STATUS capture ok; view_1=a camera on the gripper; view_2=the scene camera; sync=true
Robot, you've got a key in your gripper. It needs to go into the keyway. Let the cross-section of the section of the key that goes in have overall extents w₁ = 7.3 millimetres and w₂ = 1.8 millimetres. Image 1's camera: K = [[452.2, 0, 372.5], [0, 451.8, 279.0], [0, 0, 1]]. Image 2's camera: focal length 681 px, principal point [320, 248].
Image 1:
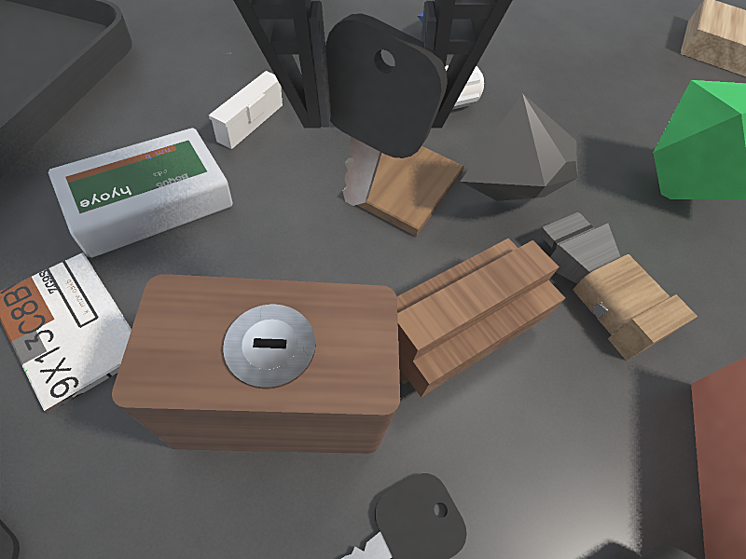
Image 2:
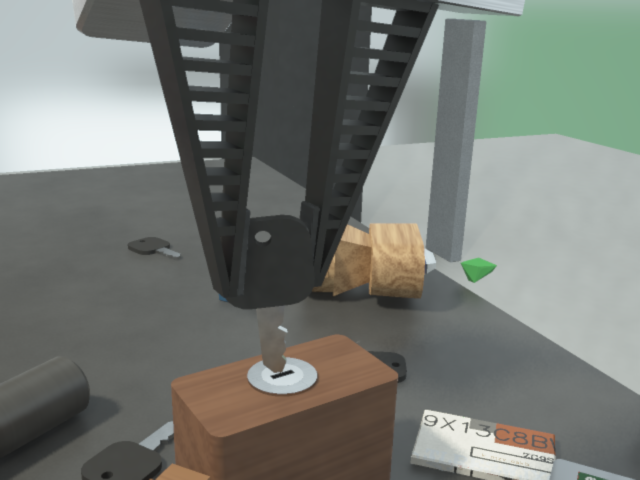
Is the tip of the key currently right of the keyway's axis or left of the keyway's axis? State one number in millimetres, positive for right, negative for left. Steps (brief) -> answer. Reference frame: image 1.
Leading end at [350, 201], keyway at [269, 343]
Gap along the axis ≈ 21.3 mm
Pushed straight in, it lands at [346, 252]
Its miss has a component of 79.2 px right
Scale that way ≈ 3.82 px/mm
Offset = 79.2 / 3.82 = 20.7 mm
Final answer: 20.7

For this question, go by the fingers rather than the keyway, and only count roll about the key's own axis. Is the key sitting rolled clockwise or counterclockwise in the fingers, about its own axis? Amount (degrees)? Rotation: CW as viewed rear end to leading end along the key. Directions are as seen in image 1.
27° clockwise

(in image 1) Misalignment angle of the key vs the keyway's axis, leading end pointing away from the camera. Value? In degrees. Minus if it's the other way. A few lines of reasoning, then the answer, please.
If it were straight, the key would be seen about 42° from end-on
It's seen about 42° from end-on
Its rear end leans 42 - 42 = 0°
Final answer: 0

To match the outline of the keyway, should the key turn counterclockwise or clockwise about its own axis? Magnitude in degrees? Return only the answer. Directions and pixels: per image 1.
27° counterclockwise

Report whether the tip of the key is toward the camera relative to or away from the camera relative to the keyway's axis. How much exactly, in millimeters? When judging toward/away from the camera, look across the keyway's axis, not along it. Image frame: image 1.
26.9 mm away

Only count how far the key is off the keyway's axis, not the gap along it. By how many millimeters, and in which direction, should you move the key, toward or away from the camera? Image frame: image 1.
26.9 mm toward the camera
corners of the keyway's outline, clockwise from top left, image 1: [254, 338], [287, 339], [285, 348], [252, 347]
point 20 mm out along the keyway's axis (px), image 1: [261, 303]
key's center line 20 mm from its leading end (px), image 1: [367, 137]
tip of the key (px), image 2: [278, 370]
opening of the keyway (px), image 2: [282, 374]
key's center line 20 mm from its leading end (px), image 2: [270, 302]
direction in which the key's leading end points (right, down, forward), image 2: [0.07, 0.92, 0.39]
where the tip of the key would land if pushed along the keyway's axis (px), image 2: [277, 439]
